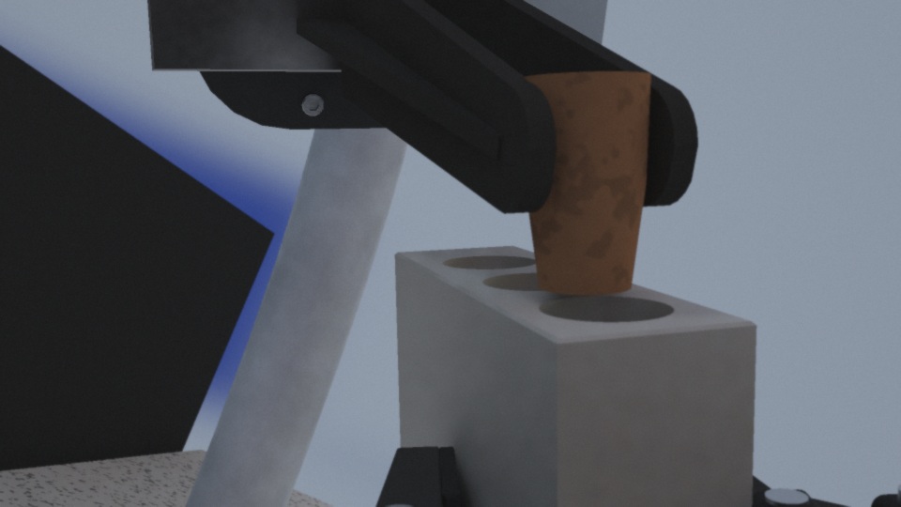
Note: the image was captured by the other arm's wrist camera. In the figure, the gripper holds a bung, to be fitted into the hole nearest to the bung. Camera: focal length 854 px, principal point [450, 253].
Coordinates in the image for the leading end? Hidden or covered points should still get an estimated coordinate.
[584, 287]
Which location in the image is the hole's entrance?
[605, 308]
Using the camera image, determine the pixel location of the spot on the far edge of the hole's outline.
[604, 296]
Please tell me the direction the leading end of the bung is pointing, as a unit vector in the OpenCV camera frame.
[0.02, 0.99, 0.13]
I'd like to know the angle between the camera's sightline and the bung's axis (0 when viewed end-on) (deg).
80 degrees
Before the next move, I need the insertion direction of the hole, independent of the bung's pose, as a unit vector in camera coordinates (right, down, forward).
[0.02, 0.99, 0.13]
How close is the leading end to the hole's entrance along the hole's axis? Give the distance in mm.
1.5 mm
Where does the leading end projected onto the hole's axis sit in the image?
[605, 295]
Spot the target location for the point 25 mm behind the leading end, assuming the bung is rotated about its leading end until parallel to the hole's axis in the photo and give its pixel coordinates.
[584, 83]
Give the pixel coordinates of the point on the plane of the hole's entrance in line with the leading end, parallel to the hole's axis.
[584, 298]
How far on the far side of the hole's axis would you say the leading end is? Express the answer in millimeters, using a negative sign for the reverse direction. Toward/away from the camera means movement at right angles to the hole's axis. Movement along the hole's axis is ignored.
6.0
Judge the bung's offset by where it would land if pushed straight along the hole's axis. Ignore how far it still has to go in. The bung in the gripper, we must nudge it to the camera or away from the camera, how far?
To the camera, 6.0 mm.
